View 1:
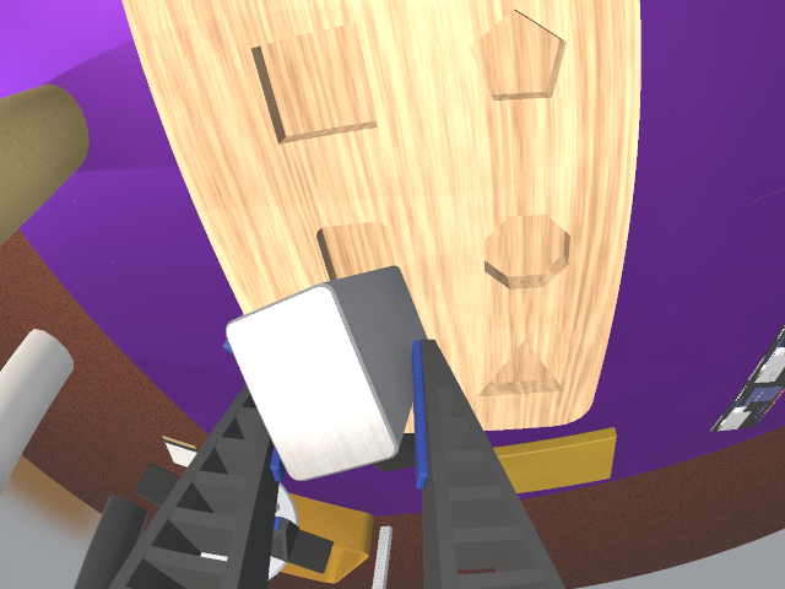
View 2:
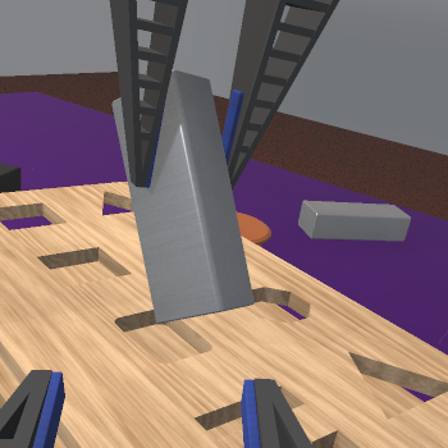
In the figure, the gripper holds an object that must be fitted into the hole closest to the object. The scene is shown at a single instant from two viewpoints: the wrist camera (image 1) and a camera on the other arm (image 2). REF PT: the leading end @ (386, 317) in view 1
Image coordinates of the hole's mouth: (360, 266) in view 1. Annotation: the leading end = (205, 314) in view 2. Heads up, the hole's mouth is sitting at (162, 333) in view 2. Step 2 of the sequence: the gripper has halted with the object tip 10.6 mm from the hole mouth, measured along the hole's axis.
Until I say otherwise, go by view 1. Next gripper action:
Tilt the object's tail end 9.5 deg to the right and 32.3 deg away from the viewer, pivoting on its leading end. Twist it 16.4 deg clockwise, as seen from its tail end. Shift the object 10.1 mm to the left and 7.2 mm toward the viewer. Then slide it straight in.
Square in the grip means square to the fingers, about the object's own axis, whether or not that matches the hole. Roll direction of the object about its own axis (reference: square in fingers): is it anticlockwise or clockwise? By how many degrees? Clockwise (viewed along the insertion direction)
Anticlockwise, 24.6 deg
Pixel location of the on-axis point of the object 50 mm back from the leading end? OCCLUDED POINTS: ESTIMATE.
(338, 362)
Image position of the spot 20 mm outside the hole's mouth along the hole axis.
(347, 313)
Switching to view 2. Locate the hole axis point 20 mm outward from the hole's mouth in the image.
(169, 274)
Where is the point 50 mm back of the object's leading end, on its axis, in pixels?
(170, 144)
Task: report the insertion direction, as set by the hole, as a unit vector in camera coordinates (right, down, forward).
[-0.11, 0.87, 0.49]
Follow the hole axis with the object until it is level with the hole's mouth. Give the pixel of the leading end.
(200, 345)
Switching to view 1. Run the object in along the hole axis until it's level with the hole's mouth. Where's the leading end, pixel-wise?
(390, 293)
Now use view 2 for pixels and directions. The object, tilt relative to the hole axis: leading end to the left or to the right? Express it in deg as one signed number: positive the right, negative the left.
18.6
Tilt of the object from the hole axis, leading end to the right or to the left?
Right
